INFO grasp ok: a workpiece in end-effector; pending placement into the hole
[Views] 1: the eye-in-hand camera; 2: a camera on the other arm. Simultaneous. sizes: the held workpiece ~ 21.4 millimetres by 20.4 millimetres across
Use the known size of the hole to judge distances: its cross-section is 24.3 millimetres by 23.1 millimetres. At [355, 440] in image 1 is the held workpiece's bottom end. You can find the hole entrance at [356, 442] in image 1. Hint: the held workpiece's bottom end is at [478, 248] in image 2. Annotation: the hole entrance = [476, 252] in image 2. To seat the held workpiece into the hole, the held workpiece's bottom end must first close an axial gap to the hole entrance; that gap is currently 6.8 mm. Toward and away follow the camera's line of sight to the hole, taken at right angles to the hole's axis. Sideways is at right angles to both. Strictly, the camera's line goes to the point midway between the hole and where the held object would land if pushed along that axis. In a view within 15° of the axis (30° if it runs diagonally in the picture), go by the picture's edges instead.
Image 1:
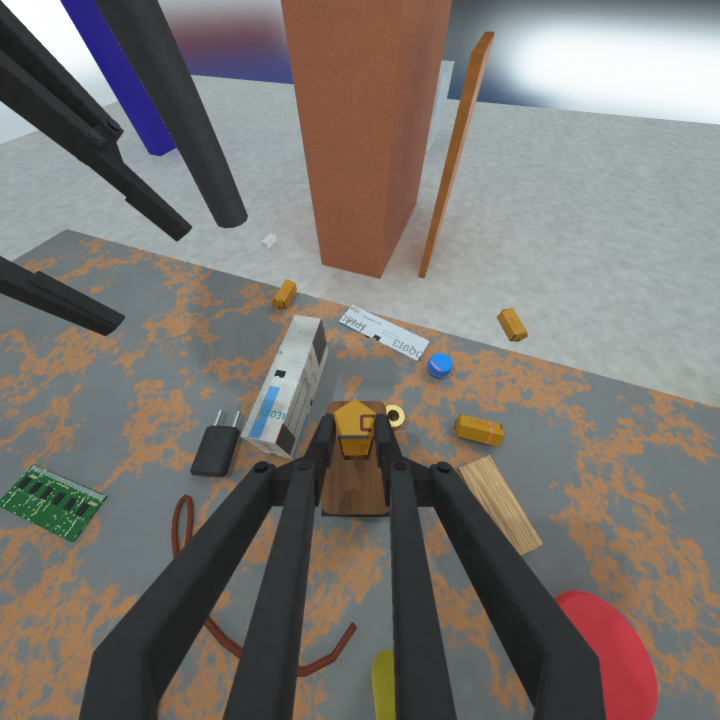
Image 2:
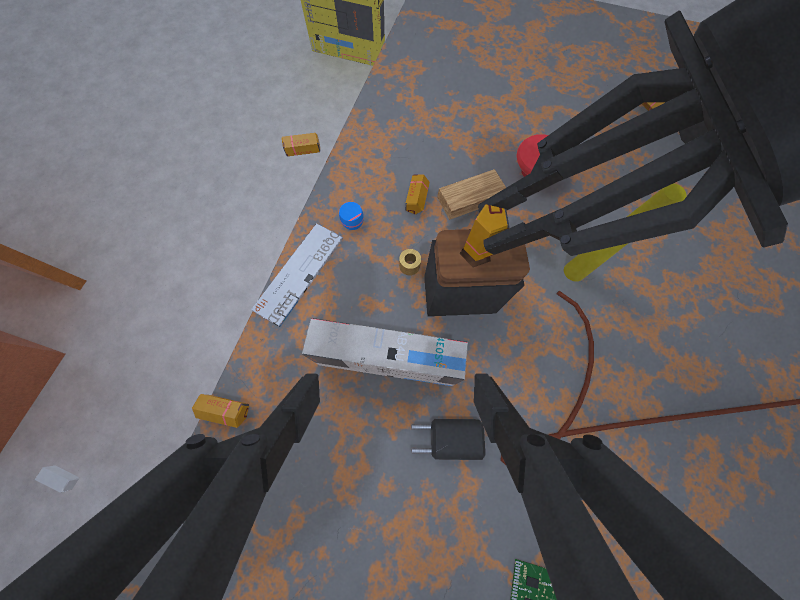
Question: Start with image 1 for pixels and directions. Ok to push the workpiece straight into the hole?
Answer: Yes. It's lined up and straight, so slide it straight in.
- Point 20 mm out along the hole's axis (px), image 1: [355, 434]
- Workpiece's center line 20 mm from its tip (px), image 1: [355, 431]
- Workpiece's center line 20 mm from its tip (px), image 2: [485, 234]
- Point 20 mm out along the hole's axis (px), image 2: [482, 239]
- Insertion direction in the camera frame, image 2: [-0.01, 0.33, 0.94]
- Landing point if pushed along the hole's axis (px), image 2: [476, 252]
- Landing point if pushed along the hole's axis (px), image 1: [356, 443]
